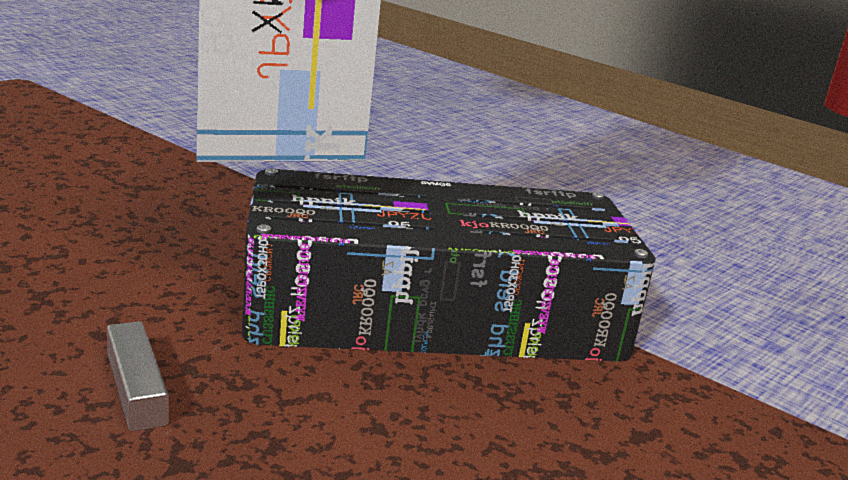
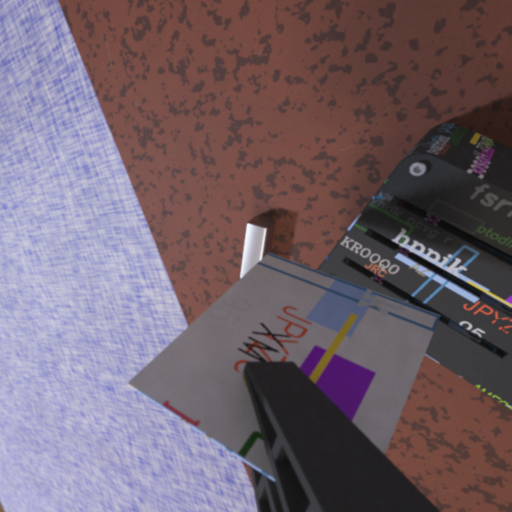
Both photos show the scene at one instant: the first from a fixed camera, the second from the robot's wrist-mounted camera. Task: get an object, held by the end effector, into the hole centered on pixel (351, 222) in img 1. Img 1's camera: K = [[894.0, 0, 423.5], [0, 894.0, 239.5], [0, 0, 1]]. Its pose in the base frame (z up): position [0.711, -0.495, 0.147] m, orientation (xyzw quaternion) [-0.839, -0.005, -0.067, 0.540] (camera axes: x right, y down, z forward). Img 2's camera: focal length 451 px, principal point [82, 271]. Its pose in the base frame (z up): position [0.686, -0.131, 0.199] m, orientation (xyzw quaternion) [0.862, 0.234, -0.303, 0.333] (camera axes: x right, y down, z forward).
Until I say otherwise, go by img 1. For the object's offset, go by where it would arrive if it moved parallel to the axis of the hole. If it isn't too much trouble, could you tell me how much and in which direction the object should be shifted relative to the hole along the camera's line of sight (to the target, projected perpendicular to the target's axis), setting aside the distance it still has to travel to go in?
3.0 mm toward the camera
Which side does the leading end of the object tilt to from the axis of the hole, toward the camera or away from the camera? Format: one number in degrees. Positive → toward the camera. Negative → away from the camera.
+1
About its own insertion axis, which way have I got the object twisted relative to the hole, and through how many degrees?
Counterclockwise, through 15 degrees.
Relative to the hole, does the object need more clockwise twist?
Yes.
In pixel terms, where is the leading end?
[283, 161]
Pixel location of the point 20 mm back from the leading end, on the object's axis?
[287, 99]
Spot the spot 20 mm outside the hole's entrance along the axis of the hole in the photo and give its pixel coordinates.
[356, 165]
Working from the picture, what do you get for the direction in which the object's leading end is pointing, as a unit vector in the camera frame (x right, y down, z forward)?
[-0.12, 0.91, 0.39]
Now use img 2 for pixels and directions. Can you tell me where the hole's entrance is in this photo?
[419, 304]
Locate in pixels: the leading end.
[345, 281]
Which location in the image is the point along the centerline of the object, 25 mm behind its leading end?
[319, 316]
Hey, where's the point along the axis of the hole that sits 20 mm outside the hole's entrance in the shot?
[404, 333]
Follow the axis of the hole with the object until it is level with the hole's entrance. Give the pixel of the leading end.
[362, 259]
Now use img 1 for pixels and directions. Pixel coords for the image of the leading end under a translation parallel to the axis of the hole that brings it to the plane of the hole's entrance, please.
[280, 213]
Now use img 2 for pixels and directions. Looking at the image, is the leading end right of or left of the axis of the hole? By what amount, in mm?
22.0 mm left
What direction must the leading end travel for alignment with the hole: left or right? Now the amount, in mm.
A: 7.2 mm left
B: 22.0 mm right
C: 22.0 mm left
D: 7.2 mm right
B
